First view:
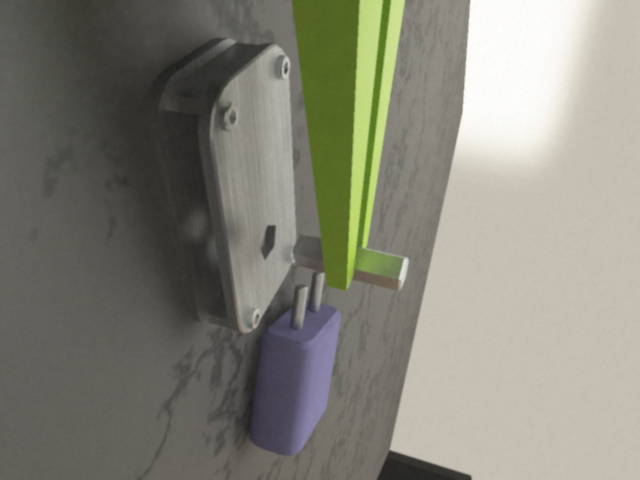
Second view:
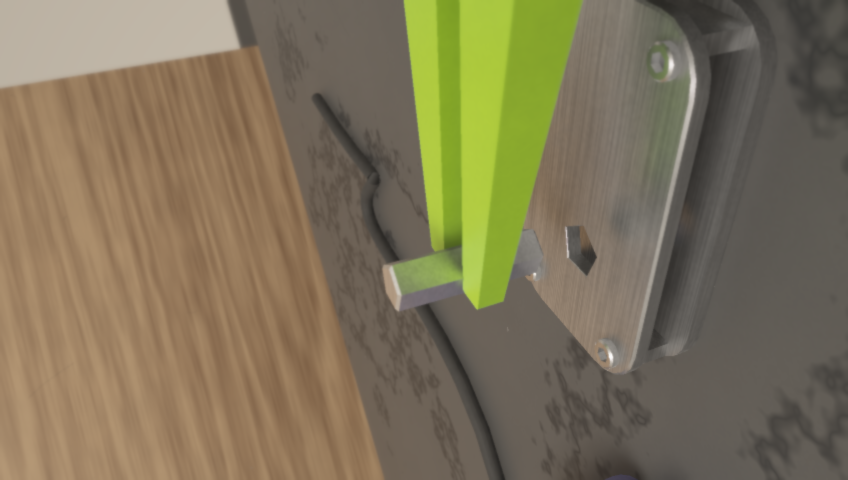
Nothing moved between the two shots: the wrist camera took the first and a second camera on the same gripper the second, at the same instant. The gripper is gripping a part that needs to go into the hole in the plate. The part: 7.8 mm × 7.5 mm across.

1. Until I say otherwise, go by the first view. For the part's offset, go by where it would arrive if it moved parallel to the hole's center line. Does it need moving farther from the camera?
Yes.
